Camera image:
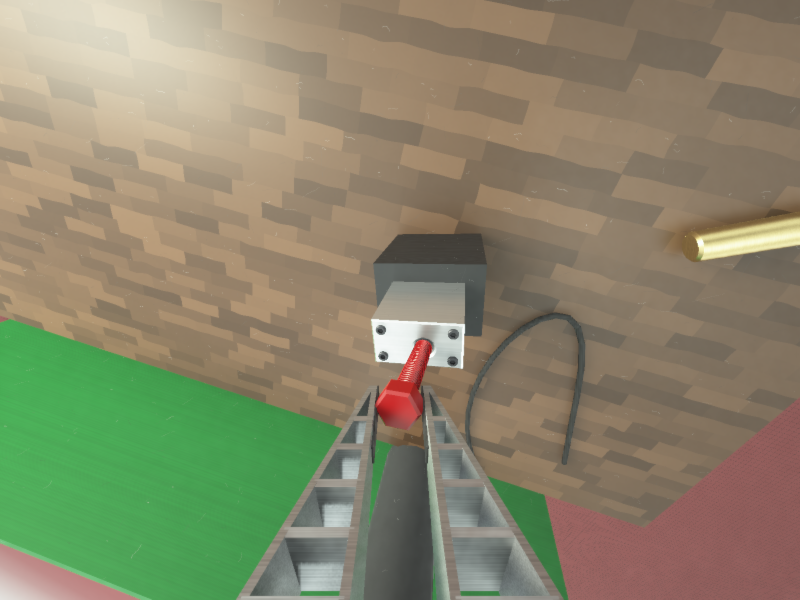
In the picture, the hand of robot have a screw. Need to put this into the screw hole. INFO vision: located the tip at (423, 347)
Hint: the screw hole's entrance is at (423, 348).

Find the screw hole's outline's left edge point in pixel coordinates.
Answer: (413, 345)
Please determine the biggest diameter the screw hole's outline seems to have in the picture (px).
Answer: 21
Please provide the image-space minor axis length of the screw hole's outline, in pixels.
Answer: 17
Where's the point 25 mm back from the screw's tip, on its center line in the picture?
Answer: (414, 370)
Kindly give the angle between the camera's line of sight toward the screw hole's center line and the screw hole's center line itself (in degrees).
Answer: 36
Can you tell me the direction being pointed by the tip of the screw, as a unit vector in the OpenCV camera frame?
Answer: [0.25, -0.26, 0.93]
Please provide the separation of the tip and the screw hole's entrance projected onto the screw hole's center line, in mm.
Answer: 2.2
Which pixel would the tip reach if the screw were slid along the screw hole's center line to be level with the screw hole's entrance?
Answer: (424, 345)
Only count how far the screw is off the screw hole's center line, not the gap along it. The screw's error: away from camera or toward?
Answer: Toward the camera.
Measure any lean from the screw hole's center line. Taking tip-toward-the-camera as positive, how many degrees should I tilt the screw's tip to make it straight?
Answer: 10 degrees
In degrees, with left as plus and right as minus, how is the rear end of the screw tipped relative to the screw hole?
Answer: +5°
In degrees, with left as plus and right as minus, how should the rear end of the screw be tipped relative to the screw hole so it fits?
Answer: -5°
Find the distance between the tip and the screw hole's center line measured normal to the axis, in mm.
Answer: 1.8
